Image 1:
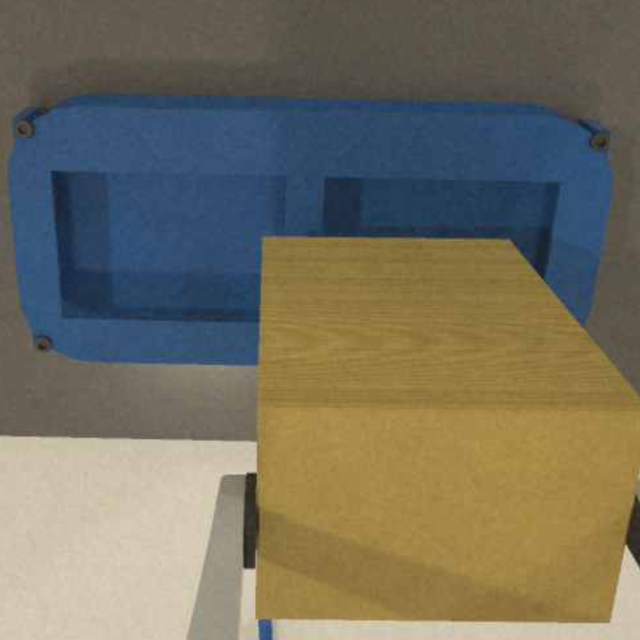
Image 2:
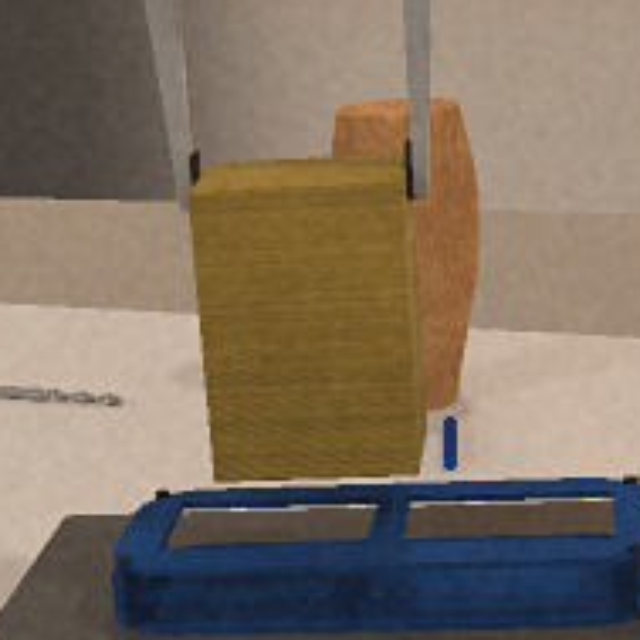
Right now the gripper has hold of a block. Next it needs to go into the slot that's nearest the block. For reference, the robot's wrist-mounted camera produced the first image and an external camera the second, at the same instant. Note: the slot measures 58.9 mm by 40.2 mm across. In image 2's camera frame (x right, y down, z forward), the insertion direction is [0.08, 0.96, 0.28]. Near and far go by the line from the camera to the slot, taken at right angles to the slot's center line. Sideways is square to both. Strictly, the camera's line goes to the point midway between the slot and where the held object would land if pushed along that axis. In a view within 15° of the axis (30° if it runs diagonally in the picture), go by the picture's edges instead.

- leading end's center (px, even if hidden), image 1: [380, 314]
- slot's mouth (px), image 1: [435, 255]
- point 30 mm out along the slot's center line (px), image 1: [458, 301]
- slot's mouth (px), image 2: [271, 522]
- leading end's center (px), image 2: [323, 456]
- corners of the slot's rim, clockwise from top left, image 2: [183, 503], [378, 497], [366, 544], [158, 549]
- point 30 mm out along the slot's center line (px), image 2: [263, 423]
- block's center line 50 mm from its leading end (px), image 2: [310, 289]
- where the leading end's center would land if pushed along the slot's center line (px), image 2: [327, 510]
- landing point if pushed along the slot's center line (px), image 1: [373, 288]
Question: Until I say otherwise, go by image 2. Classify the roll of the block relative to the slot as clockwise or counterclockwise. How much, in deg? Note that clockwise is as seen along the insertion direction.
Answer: counterclockwise, 1°
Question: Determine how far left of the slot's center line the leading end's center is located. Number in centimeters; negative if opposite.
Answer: -1.65
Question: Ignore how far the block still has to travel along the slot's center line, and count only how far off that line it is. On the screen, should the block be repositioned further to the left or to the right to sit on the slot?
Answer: It should be repositioned further to the left.
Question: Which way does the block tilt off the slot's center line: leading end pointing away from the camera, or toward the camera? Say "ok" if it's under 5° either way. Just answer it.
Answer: ok
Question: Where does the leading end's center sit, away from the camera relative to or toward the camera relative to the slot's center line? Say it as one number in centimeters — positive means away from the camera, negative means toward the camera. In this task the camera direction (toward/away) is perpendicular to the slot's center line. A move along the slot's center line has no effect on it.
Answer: 0.72
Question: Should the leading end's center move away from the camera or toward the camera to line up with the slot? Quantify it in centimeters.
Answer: toward, 0.72 cm
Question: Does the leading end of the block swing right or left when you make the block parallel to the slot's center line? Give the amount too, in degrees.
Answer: 0°
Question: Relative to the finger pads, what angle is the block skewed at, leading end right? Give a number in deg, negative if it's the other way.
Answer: 0
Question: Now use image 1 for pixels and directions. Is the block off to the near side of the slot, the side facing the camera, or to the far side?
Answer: far
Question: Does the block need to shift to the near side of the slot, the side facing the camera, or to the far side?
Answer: near
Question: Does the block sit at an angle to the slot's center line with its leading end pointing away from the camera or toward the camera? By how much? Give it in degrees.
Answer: away, 1°
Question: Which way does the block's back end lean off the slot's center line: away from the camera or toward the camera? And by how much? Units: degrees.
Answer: toward, 1°
